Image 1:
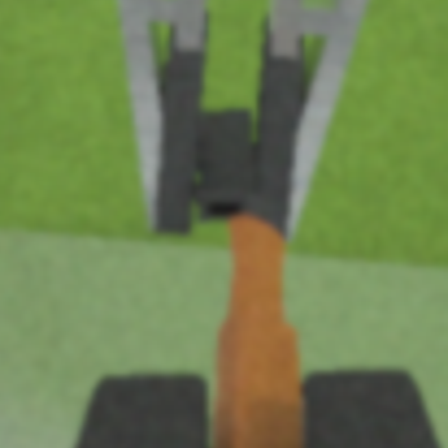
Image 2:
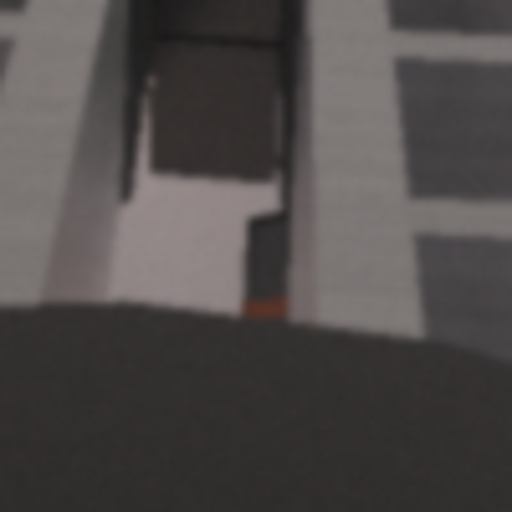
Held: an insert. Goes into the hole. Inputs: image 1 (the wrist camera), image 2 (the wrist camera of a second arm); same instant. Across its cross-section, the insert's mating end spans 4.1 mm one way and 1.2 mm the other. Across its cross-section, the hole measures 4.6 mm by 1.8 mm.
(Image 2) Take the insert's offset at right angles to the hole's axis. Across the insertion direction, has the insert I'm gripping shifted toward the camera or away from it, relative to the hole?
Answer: It has shifted toward the camera.

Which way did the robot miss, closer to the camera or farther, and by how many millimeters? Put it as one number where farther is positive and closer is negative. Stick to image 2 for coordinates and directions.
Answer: -2.3 mm

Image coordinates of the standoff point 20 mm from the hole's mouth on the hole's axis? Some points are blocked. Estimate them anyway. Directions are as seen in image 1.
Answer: (224, 300)

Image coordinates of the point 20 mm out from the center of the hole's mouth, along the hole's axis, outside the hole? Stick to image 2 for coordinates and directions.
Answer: (208, 460)

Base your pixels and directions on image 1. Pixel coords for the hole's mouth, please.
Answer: (225, 208)

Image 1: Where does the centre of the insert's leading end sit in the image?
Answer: (257, 201)

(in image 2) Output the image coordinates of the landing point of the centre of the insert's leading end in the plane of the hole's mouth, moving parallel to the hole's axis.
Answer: (280, 187)

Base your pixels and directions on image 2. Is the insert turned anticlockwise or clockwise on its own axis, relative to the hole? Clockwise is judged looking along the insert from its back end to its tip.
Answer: clockwise

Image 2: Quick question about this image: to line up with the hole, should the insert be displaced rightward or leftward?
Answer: It should be displaced leftward.

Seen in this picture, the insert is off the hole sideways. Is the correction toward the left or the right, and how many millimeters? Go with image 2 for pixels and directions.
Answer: Toward the left, 3.7 mm

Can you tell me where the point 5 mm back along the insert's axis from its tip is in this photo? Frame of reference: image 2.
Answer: (275, 292)

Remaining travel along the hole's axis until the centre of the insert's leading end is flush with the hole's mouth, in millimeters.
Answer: 1.8 mm

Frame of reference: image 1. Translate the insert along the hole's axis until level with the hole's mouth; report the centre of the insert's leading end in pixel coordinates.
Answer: (257, 194)

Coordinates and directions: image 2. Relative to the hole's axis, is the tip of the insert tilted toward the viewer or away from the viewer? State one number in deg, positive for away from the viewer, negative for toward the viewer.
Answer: 0.0

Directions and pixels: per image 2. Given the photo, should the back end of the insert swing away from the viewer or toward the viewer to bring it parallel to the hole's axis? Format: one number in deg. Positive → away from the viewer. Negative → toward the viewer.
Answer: 0.0

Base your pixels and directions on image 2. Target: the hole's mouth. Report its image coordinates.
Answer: (216, 165)

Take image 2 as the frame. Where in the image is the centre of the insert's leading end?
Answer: (279, 215)

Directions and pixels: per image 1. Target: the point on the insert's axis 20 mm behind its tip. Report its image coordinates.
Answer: (257, 294)

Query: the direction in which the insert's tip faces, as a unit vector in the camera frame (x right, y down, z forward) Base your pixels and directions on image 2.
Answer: [0.04, -0.90, -0.44]
